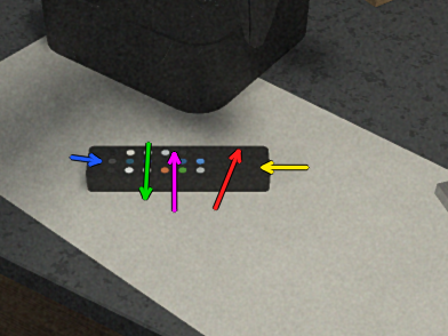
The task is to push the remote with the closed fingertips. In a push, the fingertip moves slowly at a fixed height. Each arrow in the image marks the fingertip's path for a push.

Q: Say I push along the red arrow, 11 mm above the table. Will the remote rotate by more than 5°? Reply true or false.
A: true
